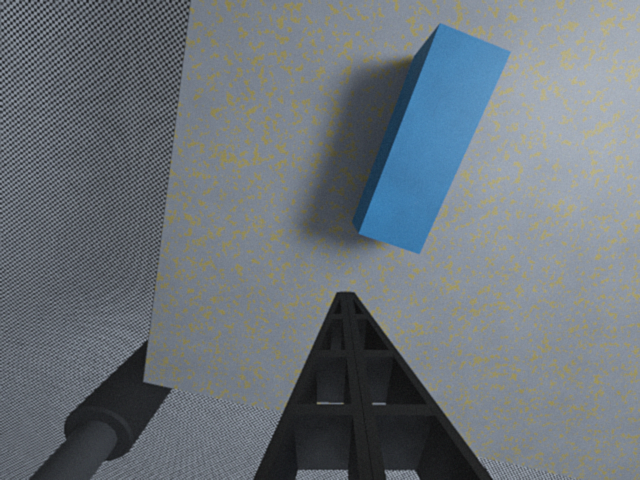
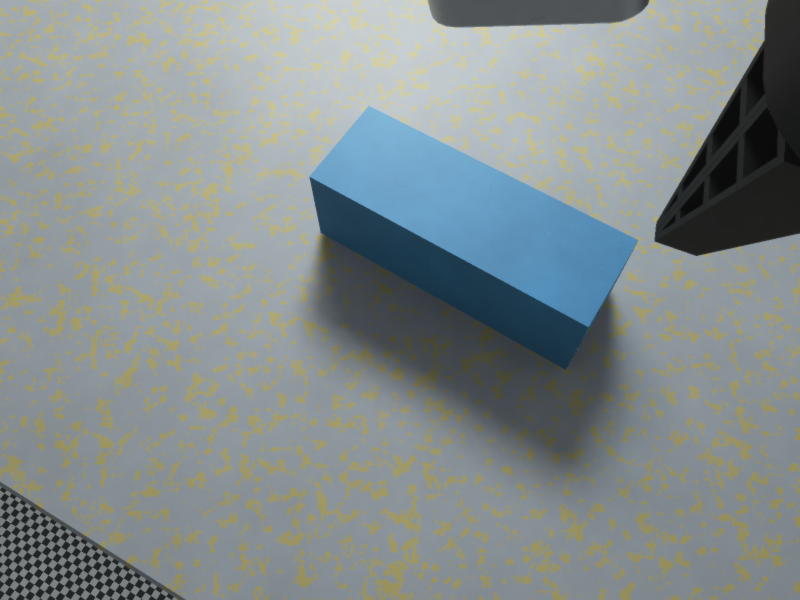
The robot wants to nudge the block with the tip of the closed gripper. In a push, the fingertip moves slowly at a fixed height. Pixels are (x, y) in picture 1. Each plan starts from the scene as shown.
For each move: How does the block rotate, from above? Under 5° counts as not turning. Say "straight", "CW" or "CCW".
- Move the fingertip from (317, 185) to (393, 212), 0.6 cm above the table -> CCW
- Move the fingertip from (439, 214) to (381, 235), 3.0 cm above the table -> CW
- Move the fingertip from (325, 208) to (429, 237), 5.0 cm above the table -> CCW
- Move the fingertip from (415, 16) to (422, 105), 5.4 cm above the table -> CW
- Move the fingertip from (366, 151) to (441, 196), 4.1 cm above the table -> CCW
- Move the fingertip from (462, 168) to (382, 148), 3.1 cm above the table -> CW
